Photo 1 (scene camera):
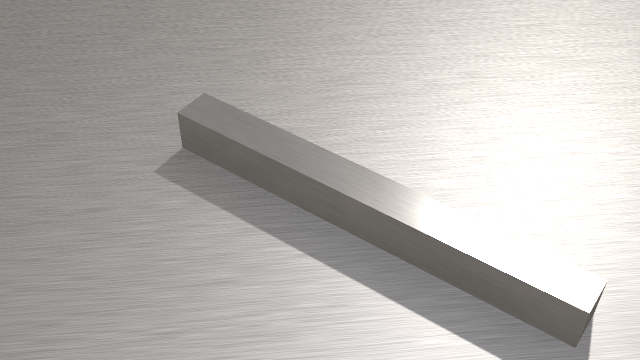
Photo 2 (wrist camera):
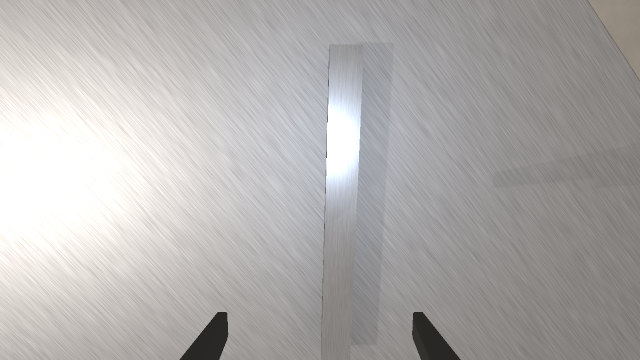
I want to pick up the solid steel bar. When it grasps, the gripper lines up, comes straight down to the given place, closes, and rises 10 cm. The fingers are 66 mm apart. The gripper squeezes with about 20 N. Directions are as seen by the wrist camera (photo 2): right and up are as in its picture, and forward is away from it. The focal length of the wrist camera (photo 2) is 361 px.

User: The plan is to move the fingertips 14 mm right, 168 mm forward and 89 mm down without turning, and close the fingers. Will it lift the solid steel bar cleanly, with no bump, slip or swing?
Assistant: No.

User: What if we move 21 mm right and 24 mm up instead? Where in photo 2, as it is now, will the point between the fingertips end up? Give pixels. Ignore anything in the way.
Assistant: (379, 255)

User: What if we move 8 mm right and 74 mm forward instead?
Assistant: (335, 271)

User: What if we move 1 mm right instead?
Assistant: (323, 323)

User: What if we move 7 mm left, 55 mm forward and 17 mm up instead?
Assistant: (306, 247)
